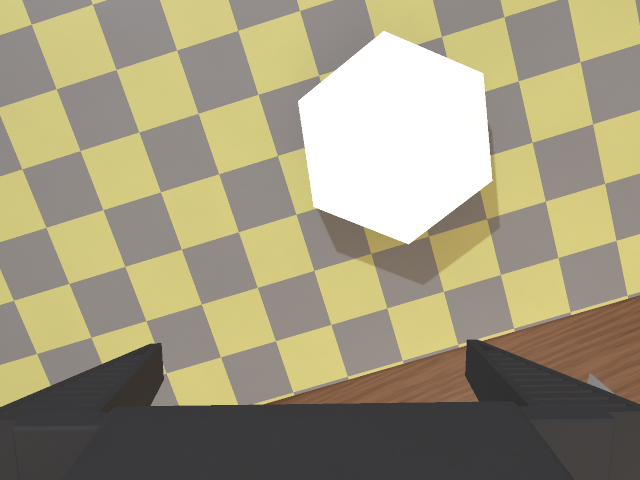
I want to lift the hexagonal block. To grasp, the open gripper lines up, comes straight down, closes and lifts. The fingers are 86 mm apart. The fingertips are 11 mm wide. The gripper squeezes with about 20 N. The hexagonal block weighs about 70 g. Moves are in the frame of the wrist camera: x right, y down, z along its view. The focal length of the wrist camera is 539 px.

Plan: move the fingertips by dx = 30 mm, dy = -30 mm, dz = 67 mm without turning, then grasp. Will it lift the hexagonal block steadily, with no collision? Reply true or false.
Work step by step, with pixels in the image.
Open fingertips: (285, 250) and (495, 248)
Their height above the table: 10 mm
Way in: clear.
The fingers overlap it by 8 mm from their tips.
They meet a corner or a slope.
That's too steep for friction to hold.
Answer: false
